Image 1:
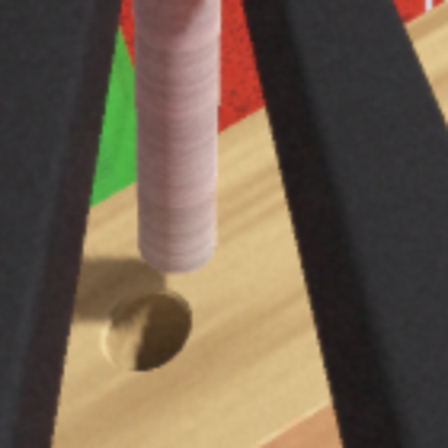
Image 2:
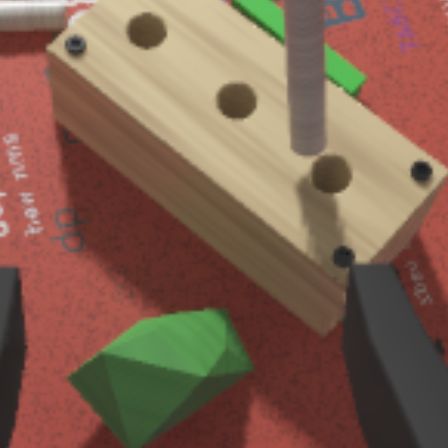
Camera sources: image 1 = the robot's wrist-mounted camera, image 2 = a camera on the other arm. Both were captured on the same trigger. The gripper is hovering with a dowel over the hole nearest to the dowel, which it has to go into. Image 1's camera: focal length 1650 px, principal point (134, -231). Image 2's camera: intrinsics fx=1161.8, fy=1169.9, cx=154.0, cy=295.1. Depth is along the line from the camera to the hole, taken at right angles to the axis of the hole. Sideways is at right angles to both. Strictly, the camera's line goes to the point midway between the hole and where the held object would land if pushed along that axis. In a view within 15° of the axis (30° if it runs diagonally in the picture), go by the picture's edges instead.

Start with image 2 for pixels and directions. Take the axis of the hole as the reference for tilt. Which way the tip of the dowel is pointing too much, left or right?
It points too much to the right.
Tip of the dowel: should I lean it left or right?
Left.
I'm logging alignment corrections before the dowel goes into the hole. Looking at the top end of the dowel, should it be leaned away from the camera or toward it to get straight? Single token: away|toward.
toward
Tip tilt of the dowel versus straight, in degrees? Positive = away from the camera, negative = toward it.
-13°
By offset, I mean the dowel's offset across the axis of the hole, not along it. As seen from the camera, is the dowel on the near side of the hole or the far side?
far
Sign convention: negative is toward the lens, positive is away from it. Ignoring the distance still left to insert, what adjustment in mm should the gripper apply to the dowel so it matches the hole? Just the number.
-1.5
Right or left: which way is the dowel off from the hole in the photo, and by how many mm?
Left, 7.7 mm
